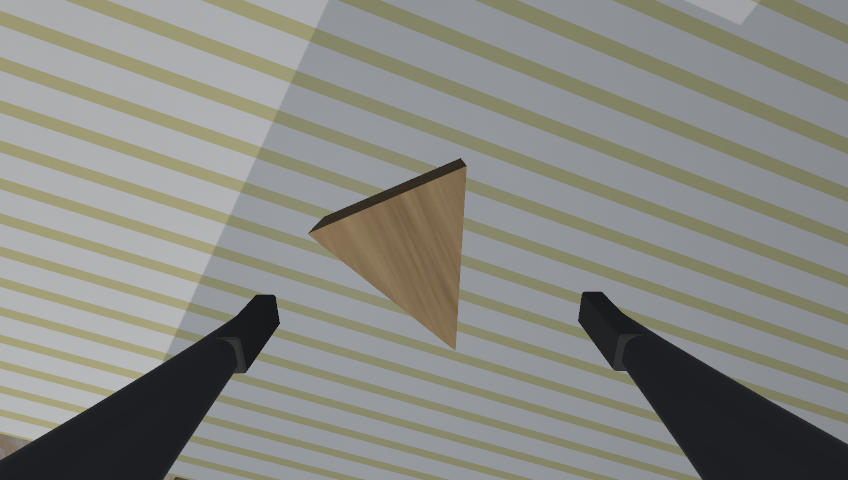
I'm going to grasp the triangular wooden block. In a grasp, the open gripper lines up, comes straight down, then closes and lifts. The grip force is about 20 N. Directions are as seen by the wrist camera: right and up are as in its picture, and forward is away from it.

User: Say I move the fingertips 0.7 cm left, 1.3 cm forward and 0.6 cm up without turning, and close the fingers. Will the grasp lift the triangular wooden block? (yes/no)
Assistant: yes

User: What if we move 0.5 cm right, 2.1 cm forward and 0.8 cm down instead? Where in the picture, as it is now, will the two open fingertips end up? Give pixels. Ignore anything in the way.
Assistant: [311, 320] and [569, 318]

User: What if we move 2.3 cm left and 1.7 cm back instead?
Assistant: [173, 320] and [521, 317]

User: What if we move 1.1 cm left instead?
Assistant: [246, 309] and [547, 306]
